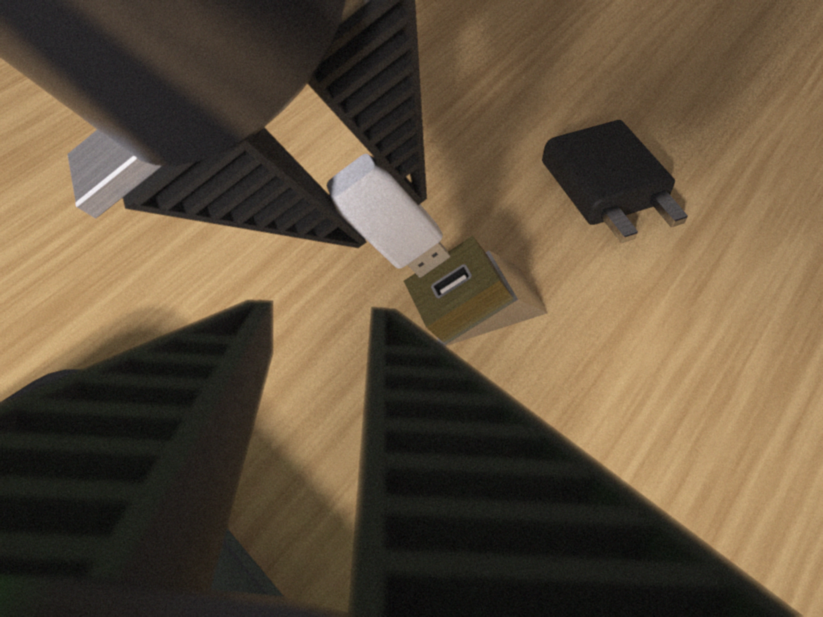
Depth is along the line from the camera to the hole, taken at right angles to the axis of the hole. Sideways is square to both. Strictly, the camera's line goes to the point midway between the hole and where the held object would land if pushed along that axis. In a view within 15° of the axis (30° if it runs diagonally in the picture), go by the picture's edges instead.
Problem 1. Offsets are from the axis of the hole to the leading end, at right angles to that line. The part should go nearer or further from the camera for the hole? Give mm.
Nearer, 3.3 mm.

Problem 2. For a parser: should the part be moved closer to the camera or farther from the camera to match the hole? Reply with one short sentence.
It should be moved closer to the camera.

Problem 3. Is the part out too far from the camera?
Yes
